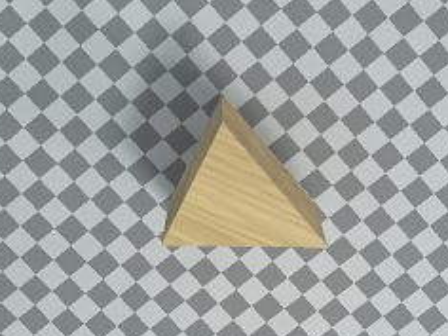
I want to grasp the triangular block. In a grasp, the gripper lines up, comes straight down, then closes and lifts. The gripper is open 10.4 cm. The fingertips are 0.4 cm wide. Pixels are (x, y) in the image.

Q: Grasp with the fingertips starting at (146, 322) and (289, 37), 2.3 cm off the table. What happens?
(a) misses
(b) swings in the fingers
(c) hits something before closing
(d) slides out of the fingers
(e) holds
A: e
